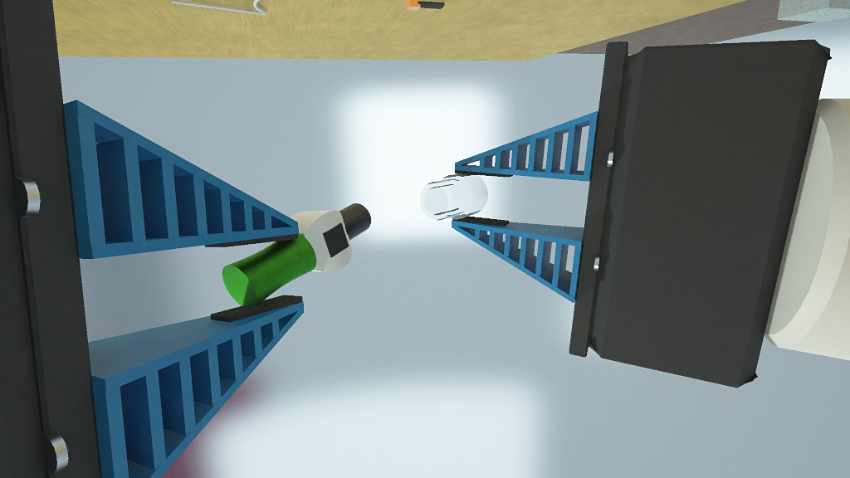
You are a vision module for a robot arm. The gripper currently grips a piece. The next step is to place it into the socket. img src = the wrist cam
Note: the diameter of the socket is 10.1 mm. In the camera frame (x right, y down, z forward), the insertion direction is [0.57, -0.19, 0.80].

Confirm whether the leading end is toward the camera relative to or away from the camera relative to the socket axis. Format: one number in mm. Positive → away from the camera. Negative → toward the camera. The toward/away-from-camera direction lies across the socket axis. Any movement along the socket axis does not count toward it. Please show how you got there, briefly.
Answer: Leading end at x=360, y=216, socket at x=436, y=201
Gap along the axis ≈ 32.6 mm
Pushed straight in, it lands at x=421, y=202
Its miss has a component of 14.3 px away from the camera
Scale that way ≈ 2.29 px/mm
Offset = 14.3 / 2.29 = 6.2 mm
Answer: +6.2
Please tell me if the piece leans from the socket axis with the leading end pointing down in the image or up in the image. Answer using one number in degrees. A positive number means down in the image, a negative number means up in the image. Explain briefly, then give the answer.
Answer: Leading end at x=360, y=216
30 mm back along its center line: x=284, y=260
If it were straight, that would be at x=277, y=234
The difference has a component of 27.5 px down in the image
At about 4.01 px/mm, that's 27.5 / 4.01 = 6.9 mm
Its rear end leans asin(6.9 / 30) = 13° that way, so its leading end points up in the image
Answer: -13
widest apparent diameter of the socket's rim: 29 px
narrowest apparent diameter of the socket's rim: 24 px
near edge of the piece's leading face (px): x=370, y=214
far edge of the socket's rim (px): x=424, y=203
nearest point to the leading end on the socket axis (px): x=375, y=214
